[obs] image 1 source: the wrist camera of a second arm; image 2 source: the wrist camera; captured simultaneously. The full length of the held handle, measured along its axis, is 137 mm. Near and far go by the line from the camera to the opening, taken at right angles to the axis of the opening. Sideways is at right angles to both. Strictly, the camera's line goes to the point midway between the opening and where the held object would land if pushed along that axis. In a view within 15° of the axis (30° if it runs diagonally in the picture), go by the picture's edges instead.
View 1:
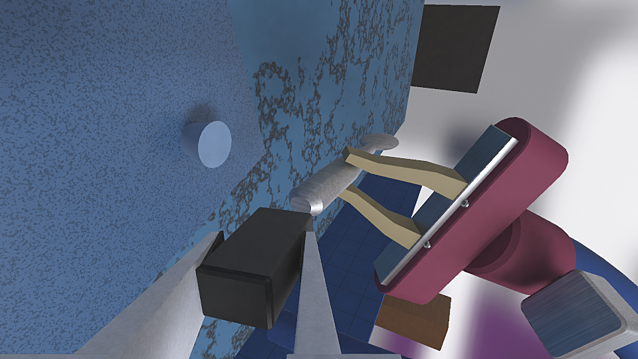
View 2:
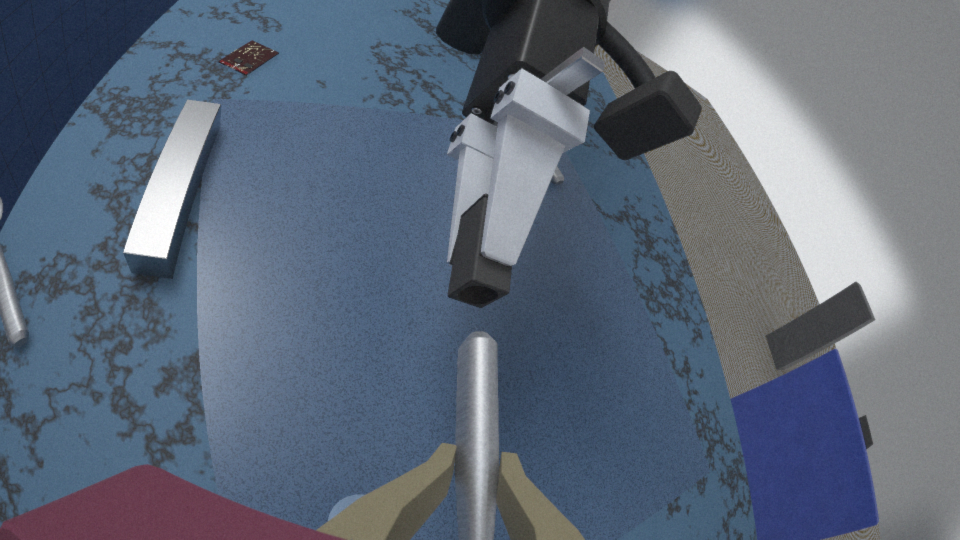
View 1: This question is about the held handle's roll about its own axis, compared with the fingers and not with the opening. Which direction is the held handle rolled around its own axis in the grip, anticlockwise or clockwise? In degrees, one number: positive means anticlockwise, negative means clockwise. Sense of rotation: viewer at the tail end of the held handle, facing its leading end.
-24.0

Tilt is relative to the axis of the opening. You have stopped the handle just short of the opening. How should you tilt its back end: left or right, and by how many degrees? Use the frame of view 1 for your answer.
Left, 8.8°

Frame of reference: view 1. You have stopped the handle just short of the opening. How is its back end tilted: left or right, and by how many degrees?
Right, 8.8°

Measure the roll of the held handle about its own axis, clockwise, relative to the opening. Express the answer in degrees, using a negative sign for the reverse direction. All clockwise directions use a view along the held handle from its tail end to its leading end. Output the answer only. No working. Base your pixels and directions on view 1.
-5.3

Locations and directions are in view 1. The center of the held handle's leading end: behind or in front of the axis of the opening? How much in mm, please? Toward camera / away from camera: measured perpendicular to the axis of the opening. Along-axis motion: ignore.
In front, 2.0 mm

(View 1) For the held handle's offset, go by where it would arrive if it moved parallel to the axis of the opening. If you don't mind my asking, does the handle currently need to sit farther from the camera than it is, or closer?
farther

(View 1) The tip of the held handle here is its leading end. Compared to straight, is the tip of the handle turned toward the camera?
No

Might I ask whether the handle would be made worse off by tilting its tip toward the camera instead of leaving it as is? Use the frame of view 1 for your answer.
No
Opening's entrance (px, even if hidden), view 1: (285, 228)
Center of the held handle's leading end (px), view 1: (300, 205)
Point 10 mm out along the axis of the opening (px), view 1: (294, 216)
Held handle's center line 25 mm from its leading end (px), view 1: (326, 184)
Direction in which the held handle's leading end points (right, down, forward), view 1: [-0.44, 0.33, -0.83]
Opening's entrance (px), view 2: (477, 295)
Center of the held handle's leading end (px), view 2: (477, 337)
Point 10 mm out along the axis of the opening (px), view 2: (474, 320)
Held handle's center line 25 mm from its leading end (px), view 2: (477, 403)
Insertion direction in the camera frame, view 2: [0.12, -0.88, 0.46]
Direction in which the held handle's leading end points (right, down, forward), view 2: [0.01, -0.80, 0.60]
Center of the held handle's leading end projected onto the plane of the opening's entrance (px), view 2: (482, 296)
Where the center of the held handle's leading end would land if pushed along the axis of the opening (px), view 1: (286, 224)
